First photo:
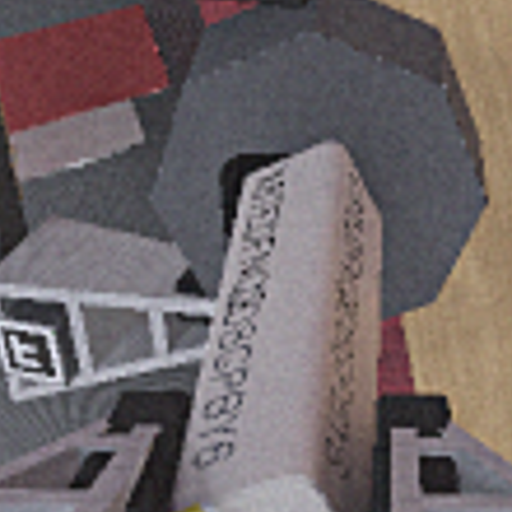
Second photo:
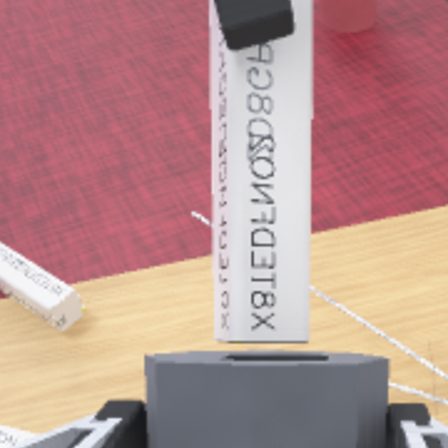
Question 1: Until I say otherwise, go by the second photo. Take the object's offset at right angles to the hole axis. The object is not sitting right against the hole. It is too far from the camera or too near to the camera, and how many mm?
Too far from the camera, by 5.0 mm.

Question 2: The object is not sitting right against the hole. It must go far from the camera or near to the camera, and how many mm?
Near to the camera, by 5.0 mm.

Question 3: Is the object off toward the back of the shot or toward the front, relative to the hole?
Toward the back

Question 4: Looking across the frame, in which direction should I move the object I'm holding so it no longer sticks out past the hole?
To the right.
